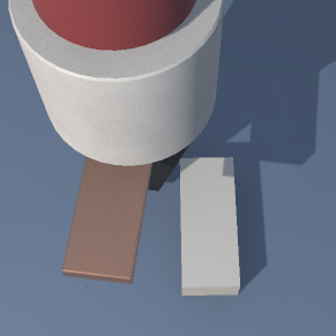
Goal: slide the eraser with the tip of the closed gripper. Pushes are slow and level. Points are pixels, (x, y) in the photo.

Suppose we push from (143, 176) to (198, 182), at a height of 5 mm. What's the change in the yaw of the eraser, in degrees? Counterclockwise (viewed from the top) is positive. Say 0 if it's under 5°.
-27
